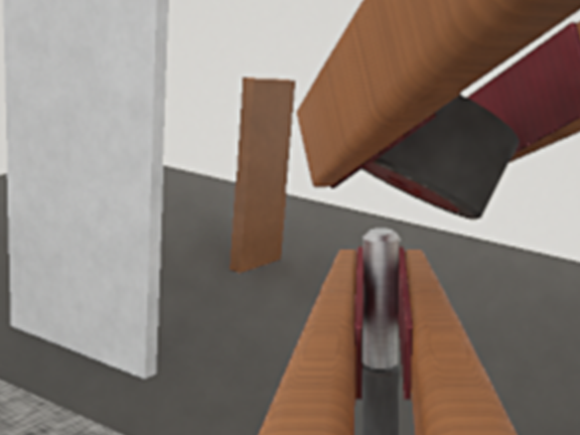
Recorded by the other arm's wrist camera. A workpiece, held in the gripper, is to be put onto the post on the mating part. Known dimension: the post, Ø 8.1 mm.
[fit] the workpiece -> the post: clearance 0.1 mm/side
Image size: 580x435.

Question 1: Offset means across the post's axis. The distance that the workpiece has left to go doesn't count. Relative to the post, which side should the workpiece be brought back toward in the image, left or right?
Left

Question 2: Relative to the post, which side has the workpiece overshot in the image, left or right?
Right

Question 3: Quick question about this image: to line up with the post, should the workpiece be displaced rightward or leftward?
It should be displaced leftward.

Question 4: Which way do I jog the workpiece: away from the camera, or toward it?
away

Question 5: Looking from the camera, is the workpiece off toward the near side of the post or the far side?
Near side

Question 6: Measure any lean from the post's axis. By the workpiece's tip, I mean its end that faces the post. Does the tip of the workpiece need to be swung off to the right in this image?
Yes.

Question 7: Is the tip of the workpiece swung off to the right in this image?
No.

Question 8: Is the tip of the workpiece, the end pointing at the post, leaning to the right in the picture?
No

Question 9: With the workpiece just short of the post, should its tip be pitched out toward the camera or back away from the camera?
Back away from the camera

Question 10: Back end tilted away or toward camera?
away
